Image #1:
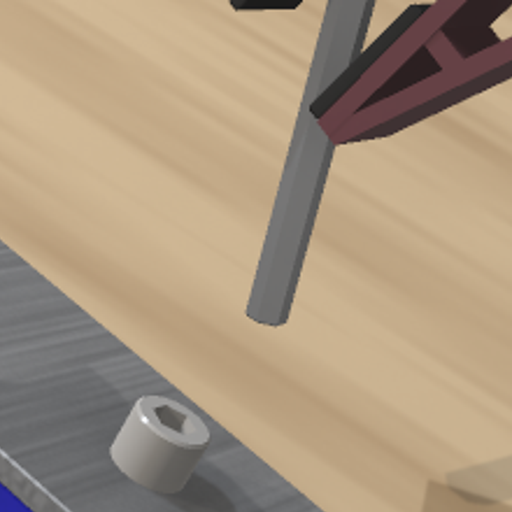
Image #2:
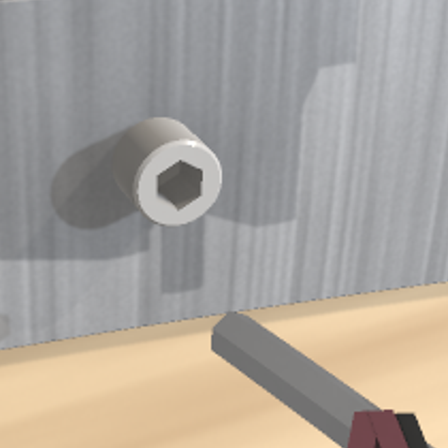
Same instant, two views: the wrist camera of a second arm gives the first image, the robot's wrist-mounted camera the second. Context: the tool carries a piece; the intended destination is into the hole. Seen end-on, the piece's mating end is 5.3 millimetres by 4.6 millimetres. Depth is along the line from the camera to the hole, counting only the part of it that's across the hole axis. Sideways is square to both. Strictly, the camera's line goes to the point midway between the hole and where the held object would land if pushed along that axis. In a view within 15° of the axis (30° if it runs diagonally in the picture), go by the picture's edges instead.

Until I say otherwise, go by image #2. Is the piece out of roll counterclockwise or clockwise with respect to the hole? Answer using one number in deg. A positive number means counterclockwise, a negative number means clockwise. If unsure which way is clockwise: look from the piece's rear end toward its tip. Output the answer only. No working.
2
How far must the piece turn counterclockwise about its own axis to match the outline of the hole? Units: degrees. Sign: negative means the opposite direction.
-2
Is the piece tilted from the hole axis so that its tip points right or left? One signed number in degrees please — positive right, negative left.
-13
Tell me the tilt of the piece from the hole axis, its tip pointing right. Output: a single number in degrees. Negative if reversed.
-13
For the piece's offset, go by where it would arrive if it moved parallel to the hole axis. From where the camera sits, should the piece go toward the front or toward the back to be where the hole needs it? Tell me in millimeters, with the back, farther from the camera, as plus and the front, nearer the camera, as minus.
-9.1 mm
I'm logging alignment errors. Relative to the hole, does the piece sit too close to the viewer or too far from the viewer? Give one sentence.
It sits too far from the viewer.
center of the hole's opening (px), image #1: (174, 419)
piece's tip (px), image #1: (265, 320)
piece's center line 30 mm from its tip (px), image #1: (332, 73)
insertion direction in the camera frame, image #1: [-0.43, 0.71, 0.56]
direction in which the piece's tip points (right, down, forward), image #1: [-0.21, 0.87, 0.45]
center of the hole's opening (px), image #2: (179, 185)
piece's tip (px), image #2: (226, 330)
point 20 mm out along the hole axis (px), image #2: (257, 271)
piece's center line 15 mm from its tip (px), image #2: (325, 401)
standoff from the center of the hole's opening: 12.9 mm
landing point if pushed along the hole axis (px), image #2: (181, 273)
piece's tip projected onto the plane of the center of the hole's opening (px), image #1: (216, 403)
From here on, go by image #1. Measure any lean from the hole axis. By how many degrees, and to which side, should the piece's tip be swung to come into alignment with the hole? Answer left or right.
15 degrees, left
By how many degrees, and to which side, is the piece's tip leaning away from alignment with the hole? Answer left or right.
15 degrees, right
